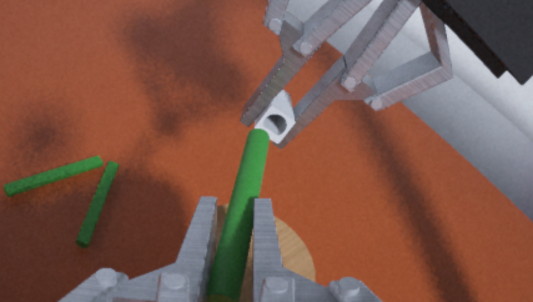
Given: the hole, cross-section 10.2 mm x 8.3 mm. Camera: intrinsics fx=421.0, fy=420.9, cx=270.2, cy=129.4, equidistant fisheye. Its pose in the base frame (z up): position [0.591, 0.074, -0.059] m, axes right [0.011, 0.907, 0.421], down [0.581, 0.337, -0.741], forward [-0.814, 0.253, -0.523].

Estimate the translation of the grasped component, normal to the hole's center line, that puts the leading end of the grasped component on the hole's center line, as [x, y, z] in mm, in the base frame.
[0.0, 6.3, 2.6]
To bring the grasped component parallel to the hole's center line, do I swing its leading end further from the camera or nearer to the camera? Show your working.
Leading end at (258, 137)
50 mm back along its center line: (238, 226)
If it were straight, that would be at (257, 211)
The difference has a component of 15.6 px further from the camera
At about 2.72 px/mm, that's 15.6 / 2.72 = 5.7 mm
Its back end leans asin(5.7 / 50) = 7° that way, so its leading end points nearer to the camera
So: further
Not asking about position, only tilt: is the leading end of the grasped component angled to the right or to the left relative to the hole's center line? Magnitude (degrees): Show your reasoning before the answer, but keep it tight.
Leading end at (258, 137)
50 mm back along its center line: (238, 226)
If it were straight, that would be at (257, 211)
The difference has a component of 20.7 px to the left
At about 3.4 px/mm, that's 20.7 / 3.4 = 6.1 mm
Its back end leans asin(6.1 / 50) = 7° that way, so its leading end points to the right
So: right, 7°
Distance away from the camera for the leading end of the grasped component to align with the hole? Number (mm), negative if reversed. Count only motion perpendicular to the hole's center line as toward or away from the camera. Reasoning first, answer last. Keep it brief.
Leading end at (258, 137), hole at (274, 125)
Gap along the axis ≈ 12.5 mm
Pushed straight in, it lands at (258, 124)
Its miss has a component of 0.9 px nearer to the camera
Scale that way ≈ 2.17 px/mm
Offset = 0.9 / 2.17 = 0.4 mm
So: 0.4
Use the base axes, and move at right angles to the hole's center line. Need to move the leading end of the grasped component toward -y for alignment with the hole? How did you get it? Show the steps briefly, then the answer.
Move to the right ≈ 6.8 mm, along [-0.02, 0.90, 0.44]
Move further from the camera ≈ 0.4 mm, along [0.19, 0.43, -0.88]
y: 6.8 × 0.9 + 0.4 × 0.43 = 6.3 mm
So: no
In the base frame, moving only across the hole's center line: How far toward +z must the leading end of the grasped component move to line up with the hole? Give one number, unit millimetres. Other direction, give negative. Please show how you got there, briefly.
Move to the right ≈ 6.8 mm, along [-0.02, 0.90, 0.44]
Move further from the camera ≈ 0.4 mm, along [0.19, 0.43, -0.88]
z: 6.8 × 0.44 + 0.4 × -0.88 = 2.6 mm
So: 2.6
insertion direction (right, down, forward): [-0.02, -0.41, 0.91]
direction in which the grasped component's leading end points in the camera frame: [0.10, -0.51, 0.85]
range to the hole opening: 17.7 cm
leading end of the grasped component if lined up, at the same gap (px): (275, 137)
